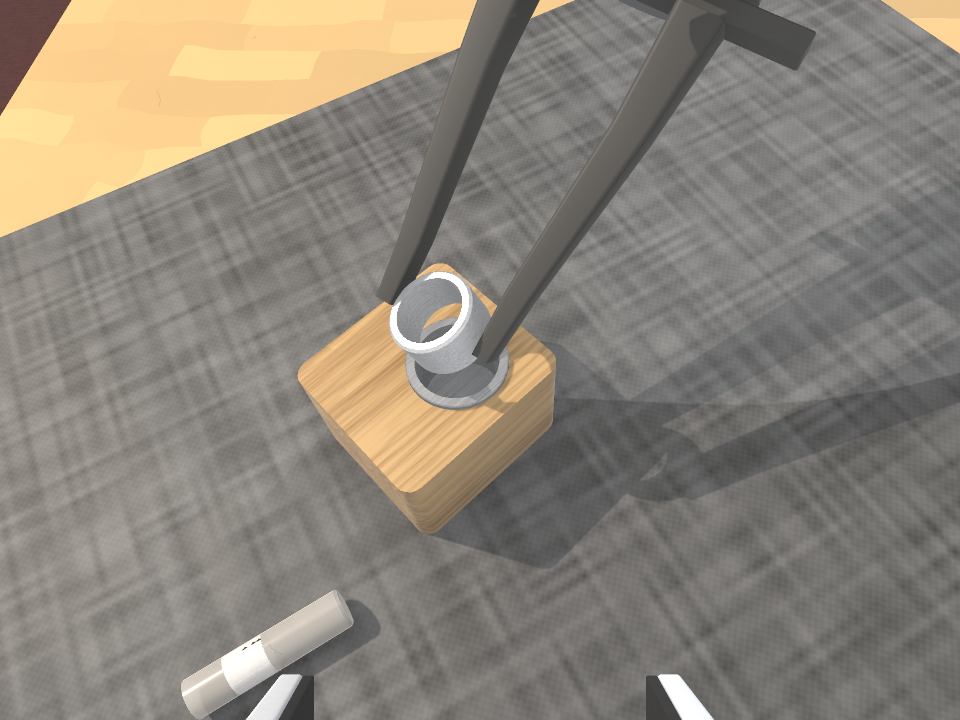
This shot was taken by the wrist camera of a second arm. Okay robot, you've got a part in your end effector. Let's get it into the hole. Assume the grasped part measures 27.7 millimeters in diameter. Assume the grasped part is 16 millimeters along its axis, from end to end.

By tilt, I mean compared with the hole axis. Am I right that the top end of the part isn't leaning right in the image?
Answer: Yes

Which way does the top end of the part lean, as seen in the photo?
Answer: Left
